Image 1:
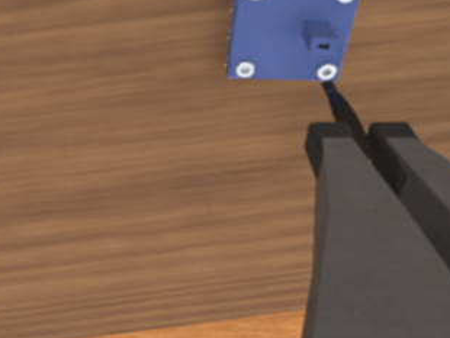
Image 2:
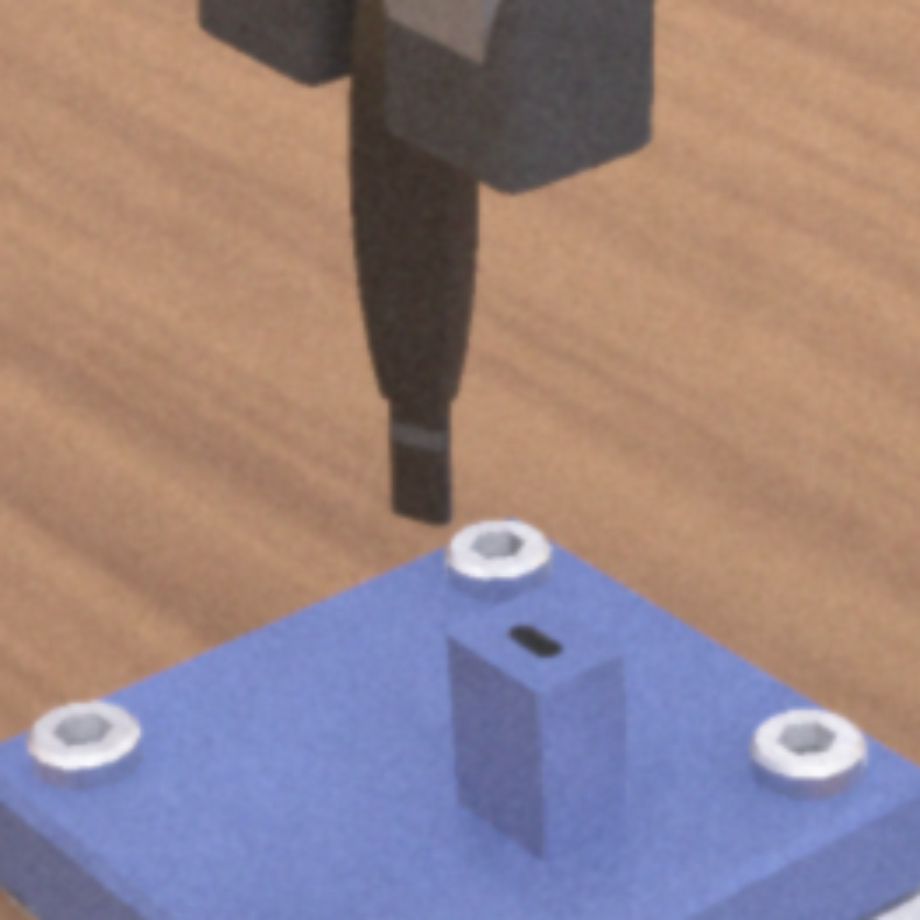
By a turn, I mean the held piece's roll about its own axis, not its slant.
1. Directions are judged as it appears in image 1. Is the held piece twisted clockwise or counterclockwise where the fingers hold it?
counterclockwise

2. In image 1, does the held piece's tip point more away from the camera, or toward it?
away
